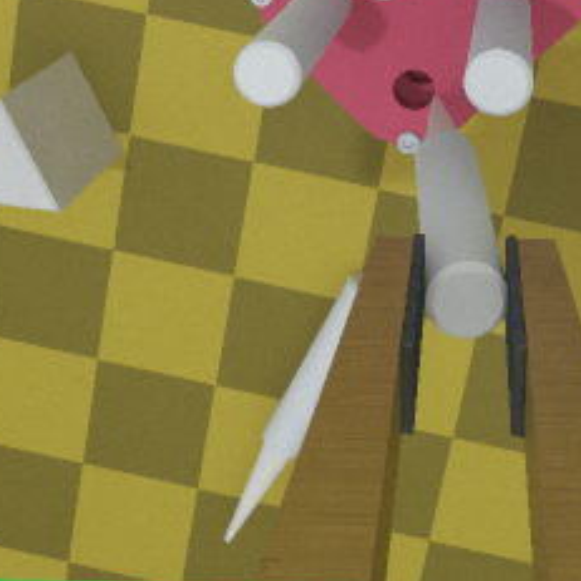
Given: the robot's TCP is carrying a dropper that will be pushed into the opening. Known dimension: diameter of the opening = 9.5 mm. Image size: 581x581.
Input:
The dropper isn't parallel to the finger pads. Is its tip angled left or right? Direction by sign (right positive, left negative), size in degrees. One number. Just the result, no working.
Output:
-5
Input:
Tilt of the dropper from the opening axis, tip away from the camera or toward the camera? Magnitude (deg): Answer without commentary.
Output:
away, 3°
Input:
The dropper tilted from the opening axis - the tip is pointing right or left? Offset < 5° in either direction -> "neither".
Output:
left
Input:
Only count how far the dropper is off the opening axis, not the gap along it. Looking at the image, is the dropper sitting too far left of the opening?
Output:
No
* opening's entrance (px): (413, 90)
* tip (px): (436, 100)
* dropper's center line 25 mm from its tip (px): (442, 138)
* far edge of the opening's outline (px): (408, 109)
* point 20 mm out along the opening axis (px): (404, 119)
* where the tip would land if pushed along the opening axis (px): (437, 98)
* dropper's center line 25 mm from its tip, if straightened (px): (426, 139)
